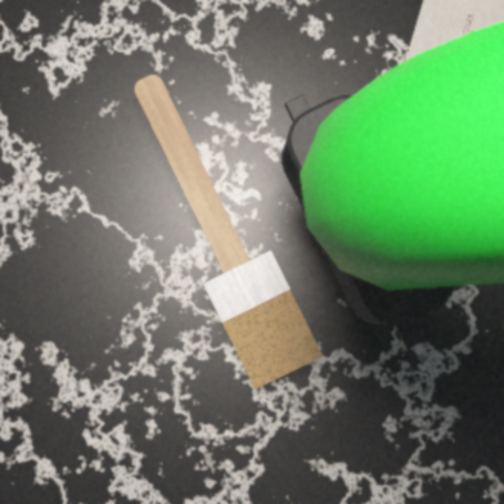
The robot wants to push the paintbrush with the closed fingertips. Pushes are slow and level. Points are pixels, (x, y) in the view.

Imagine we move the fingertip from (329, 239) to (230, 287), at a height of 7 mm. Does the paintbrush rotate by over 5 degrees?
Yes
